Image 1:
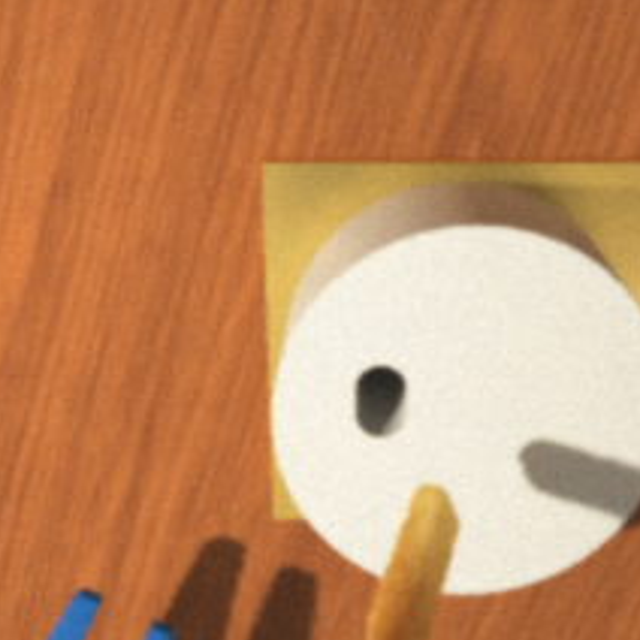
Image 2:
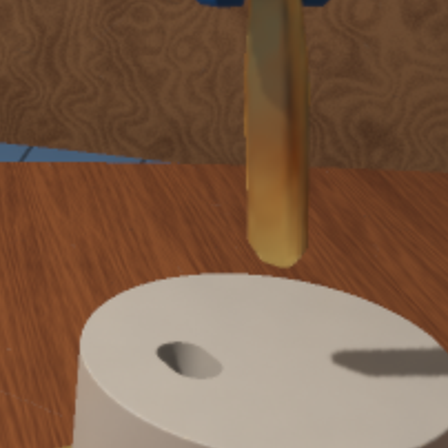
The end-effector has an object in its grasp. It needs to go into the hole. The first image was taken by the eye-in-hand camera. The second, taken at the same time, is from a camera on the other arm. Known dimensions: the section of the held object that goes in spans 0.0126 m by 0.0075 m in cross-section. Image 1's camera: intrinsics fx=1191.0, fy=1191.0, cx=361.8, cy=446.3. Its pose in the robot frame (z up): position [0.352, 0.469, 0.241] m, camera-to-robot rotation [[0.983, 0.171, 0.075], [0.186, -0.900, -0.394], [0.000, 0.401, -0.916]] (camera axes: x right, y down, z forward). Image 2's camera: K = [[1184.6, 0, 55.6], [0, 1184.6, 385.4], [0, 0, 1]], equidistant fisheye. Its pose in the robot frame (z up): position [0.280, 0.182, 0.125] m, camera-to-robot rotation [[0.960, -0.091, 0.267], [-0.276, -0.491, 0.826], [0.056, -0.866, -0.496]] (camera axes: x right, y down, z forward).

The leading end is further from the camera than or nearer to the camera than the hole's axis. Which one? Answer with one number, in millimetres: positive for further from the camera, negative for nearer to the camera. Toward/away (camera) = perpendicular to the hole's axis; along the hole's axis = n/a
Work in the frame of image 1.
11
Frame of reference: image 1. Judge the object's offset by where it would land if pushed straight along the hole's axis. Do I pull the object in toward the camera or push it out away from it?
Pull it in toward the camera, 11 mm.
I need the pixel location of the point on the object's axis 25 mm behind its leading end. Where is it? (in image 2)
(277, 147)
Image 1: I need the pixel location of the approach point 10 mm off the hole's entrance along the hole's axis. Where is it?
(381, 420)
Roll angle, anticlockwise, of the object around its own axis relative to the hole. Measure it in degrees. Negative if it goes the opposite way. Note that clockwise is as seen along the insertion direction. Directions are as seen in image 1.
23
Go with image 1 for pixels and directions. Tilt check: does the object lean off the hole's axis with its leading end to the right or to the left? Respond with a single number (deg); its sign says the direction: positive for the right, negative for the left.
13
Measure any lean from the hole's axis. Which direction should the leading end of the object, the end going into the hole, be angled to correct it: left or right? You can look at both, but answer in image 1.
left
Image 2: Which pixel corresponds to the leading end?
(277, 259)
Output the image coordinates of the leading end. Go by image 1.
(439, 501)
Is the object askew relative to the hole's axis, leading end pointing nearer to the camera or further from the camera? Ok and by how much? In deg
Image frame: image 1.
3° nearer
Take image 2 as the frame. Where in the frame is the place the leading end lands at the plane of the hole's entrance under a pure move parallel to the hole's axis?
(260, 373)
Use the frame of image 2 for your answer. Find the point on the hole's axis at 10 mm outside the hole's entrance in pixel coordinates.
(194, 317)
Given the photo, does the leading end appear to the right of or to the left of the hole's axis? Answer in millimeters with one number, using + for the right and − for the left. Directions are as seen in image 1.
10
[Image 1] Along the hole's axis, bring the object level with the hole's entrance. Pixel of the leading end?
(432, 447)
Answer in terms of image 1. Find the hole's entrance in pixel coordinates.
(380, 402)
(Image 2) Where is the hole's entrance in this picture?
(189, 359)
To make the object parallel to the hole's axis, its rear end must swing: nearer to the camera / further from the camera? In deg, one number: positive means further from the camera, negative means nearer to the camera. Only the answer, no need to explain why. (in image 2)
11
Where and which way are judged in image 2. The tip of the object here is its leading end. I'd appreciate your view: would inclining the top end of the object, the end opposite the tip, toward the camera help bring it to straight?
No
